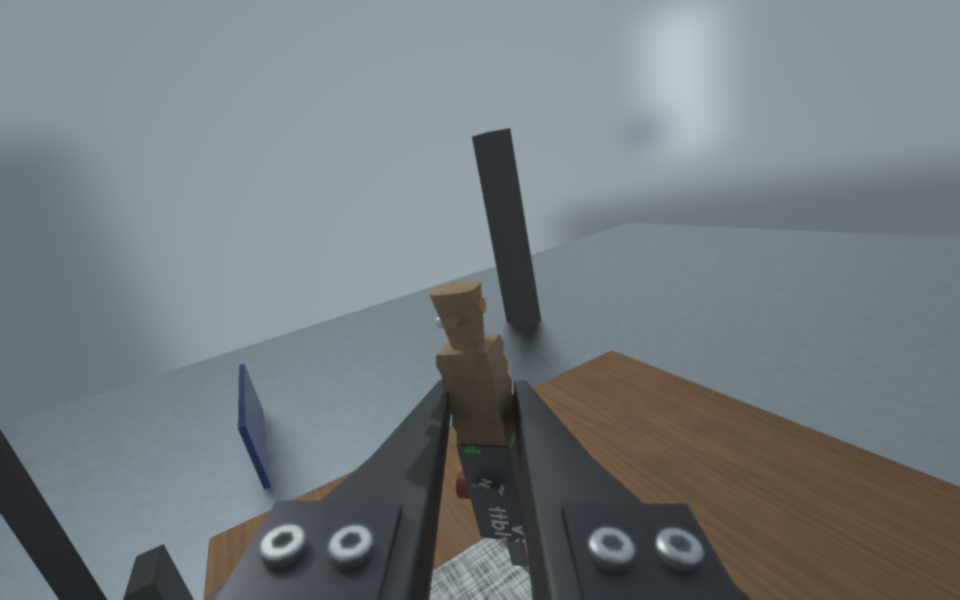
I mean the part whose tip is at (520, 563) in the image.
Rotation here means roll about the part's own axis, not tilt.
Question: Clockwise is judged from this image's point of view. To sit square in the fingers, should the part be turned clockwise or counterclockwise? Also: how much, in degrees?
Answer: counterclockwise, 19 deg
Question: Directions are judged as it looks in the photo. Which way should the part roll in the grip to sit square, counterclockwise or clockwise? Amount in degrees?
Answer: counterclockwise, 19 deg
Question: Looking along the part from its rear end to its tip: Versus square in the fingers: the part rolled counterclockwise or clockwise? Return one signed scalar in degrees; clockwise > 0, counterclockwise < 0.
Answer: 19
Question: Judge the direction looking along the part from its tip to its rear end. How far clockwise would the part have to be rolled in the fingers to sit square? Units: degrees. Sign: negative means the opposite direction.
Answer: 19
